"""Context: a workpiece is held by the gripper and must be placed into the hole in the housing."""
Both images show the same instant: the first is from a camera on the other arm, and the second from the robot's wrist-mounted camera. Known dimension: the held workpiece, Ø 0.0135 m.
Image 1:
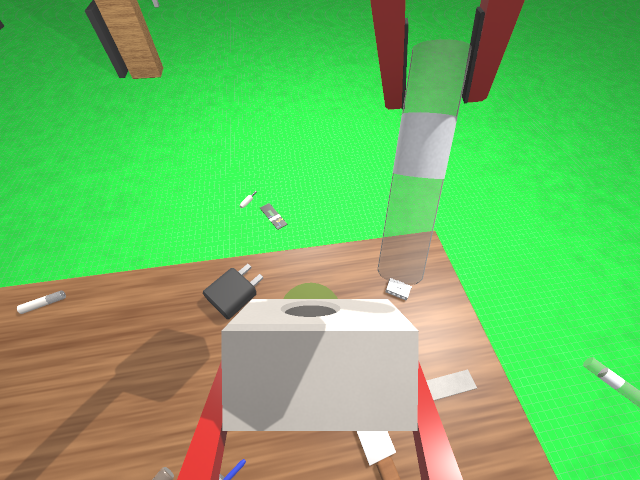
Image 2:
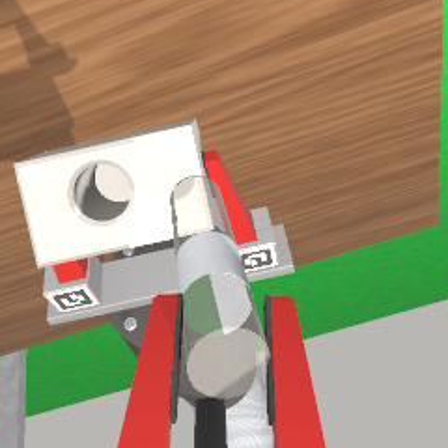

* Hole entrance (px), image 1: (310, 307)
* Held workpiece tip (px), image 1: (399, 275)
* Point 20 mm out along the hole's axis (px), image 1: (310, 245)
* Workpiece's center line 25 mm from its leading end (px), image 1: (414, 193)
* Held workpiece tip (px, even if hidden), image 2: (195, 197)
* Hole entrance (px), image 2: (101, 193)
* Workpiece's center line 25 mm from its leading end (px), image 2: (205, 247)
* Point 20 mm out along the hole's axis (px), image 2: (82, 209)
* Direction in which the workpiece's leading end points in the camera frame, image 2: [-0.14, -0.26, 0.96]
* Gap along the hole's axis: 11.1 mm
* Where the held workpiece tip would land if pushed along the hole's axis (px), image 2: (197, 189)
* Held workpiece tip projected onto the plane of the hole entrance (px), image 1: (398, 312)
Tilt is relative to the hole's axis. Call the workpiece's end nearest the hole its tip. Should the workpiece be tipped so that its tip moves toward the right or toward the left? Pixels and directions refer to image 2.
Its tip should move toward the right.
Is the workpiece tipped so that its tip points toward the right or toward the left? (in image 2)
Its tip points toward the left.
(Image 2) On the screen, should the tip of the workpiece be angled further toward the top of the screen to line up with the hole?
No
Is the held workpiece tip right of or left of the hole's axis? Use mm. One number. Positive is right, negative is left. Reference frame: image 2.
27.5
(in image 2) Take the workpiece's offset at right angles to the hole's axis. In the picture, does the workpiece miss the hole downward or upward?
It misses upward in the picture.
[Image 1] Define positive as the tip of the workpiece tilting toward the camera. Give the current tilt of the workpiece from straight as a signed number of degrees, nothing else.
-14.9
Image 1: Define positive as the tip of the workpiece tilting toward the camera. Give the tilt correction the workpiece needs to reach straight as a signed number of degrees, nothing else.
14.9
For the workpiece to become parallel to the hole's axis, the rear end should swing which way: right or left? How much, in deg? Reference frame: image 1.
Left, 6.7°
